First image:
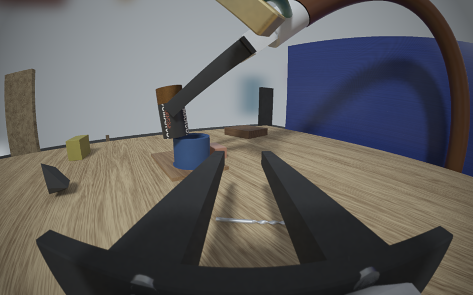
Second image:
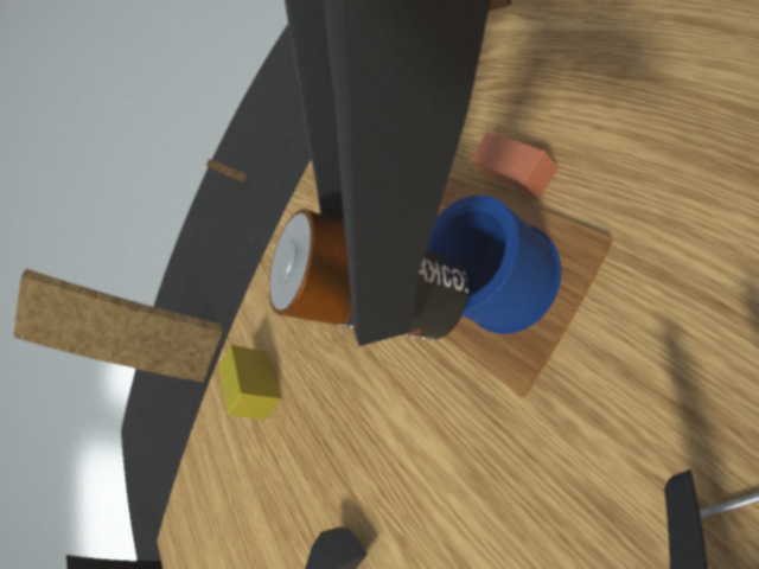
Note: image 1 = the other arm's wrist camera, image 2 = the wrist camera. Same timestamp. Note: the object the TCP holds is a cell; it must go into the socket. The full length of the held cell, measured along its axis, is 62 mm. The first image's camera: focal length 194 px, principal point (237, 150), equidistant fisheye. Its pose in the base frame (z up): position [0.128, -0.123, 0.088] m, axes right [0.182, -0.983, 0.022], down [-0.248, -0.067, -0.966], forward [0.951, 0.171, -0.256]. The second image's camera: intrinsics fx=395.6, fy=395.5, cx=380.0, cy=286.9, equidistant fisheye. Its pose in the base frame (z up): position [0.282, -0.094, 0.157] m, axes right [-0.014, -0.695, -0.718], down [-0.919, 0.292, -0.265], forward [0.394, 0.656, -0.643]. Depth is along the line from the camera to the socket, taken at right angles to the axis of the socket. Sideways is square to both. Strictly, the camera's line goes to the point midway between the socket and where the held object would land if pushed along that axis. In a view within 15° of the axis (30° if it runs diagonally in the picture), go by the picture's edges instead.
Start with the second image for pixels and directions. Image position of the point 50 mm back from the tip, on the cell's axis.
(320, 268)
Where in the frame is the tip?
(436, 297)
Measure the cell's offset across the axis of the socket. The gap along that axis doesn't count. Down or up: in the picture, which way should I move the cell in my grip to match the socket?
up
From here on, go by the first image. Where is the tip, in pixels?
(176, 136)
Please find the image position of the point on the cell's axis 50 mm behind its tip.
(169, 95)
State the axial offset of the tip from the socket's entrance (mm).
2 mm
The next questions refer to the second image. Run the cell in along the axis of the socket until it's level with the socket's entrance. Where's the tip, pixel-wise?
(440, 299)
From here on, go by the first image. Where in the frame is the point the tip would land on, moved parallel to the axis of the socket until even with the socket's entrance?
(176, 137)
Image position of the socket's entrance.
(191, 135)
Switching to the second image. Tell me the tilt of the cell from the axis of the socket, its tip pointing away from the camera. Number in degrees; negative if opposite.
-5
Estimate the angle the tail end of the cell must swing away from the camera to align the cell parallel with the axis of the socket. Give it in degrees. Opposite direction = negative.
-5
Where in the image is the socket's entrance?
(463, 250)
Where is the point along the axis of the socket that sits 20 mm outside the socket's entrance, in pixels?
(430, 231)
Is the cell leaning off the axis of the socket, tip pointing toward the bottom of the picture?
No
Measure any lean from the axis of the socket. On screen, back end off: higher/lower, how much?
Lower, 6°
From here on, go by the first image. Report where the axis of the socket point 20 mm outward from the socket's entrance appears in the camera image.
(190, 120)
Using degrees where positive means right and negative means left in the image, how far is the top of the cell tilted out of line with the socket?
-8°
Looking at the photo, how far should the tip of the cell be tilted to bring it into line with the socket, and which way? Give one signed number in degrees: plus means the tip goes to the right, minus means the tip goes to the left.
-8°
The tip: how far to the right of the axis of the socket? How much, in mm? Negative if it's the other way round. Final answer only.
-19
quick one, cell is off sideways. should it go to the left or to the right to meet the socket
to the right
